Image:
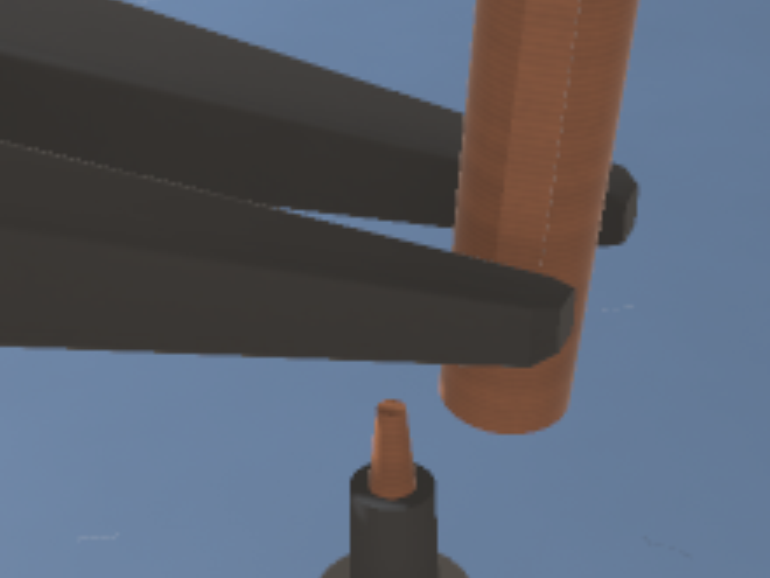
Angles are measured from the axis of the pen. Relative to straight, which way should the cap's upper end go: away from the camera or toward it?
Its upper end should go away from the camera.
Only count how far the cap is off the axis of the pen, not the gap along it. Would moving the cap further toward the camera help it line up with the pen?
Yes
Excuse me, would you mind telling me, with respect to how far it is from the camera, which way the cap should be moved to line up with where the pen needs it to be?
Nearer the camera
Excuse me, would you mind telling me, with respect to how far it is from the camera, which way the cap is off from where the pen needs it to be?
Too far from the camera
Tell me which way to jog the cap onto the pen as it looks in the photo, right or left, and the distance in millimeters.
Left, 9 millimeters
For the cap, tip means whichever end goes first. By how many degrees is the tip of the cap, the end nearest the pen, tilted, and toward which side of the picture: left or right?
4° to the left
